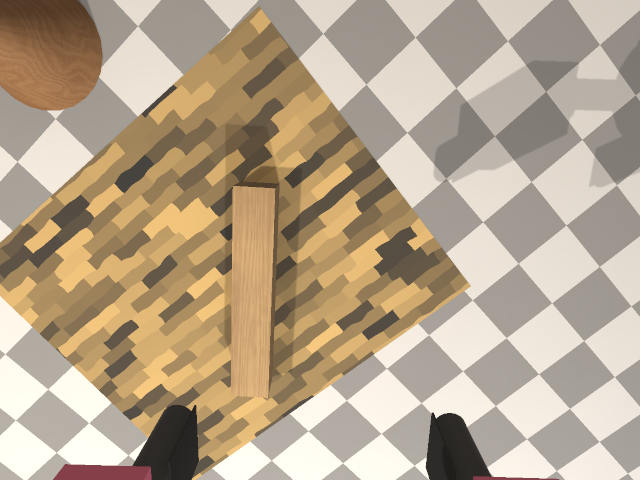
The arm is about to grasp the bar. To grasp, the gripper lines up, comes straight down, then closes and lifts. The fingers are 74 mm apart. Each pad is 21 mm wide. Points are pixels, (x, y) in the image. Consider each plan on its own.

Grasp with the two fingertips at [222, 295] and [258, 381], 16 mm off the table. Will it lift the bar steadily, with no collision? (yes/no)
no

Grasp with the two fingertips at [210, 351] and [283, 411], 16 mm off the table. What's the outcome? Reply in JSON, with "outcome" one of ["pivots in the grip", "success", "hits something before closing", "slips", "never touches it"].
{"outcome": "slips"}

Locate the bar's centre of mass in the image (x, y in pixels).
[254, 291]

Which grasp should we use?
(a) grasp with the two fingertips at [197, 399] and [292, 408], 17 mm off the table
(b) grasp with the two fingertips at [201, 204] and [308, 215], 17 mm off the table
(b)

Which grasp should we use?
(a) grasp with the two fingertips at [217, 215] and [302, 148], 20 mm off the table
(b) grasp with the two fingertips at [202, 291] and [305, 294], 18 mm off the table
(b)

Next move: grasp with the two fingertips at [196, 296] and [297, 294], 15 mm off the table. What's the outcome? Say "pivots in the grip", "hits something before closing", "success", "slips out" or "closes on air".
success
